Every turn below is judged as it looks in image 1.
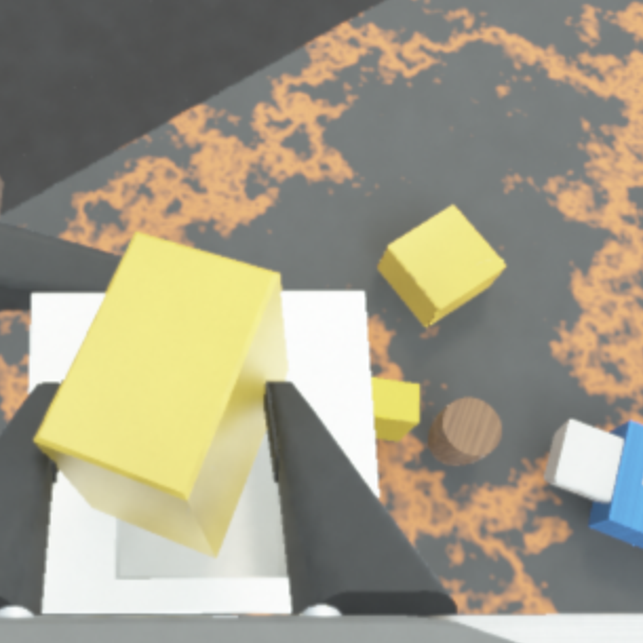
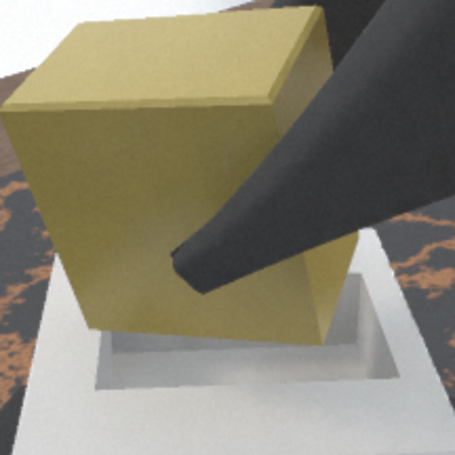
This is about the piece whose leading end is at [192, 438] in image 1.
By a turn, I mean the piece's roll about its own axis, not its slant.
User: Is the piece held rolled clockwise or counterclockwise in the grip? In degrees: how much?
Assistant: 24° clockwise
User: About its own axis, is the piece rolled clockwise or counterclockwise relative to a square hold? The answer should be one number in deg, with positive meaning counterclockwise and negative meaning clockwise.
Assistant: -24
